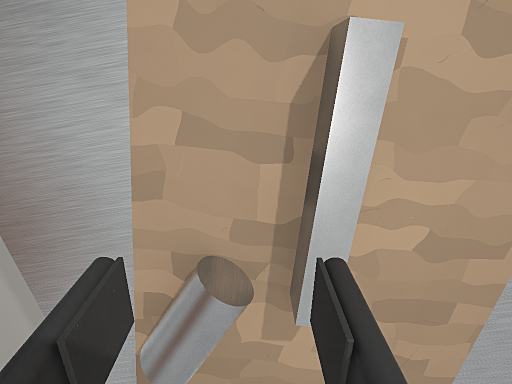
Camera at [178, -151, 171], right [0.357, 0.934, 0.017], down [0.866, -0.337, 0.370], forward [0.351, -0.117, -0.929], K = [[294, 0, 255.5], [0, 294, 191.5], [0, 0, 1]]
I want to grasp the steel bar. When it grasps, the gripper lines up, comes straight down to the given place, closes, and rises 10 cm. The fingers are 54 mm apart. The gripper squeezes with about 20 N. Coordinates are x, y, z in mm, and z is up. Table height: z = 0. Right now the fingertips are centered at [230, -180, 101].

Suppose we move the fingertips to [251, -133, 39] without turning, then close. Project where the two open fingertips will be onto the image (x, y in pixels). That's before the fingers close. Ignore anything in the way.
[283, 207] and [391, 208]

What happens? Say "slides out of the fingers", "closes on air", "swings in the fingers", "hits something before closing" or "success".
closes on air
